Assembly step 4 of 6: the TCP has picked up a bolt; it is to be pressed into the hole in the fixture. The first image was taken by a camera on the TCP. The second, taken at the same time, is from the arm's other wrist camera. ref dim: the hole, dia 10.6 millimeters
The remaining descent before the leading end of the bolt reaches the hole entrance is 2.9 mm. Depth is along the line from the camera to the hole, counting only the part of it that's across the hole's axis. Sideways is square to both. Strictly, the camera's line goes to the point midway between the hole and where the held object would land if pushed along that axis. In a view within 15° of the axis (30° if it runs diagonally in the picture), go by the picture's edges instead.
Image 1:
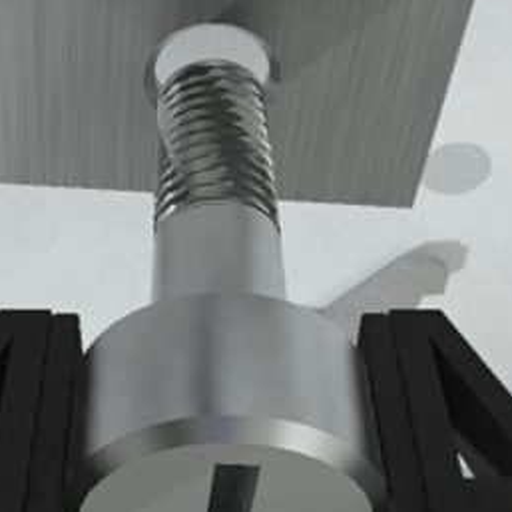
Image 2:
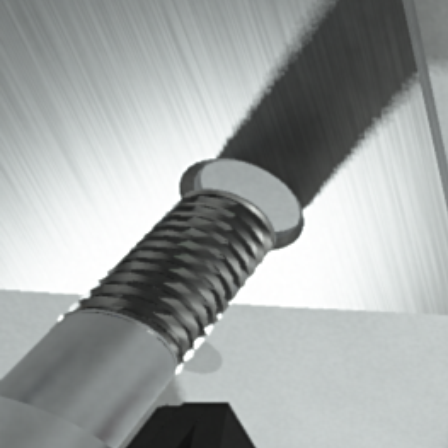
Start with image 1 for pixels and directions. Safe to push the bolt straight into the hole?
Yes. It's lined up and straight, so push it straight in.
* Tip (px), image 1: (212, 100)
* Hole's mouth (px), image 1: (212, 80)
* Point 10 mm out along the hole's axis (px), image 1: (214, 152)
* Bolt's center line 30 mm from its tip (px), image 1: (221, 383)
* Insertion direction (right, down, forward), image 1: [0.00, -0.60, 0.80]
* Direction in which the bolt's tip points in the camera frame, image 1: [0.00, -0.60, 0.80]
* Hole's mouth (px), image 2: (242, 206)
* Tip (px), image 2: (228, 224)
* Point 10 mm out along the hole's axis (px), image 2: (188, 268)
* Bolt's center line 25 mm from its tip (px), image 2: (61, 414)
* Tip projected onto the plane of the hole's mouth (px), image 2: (242, 207)
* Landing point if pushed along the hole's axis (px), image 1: (212, 81)
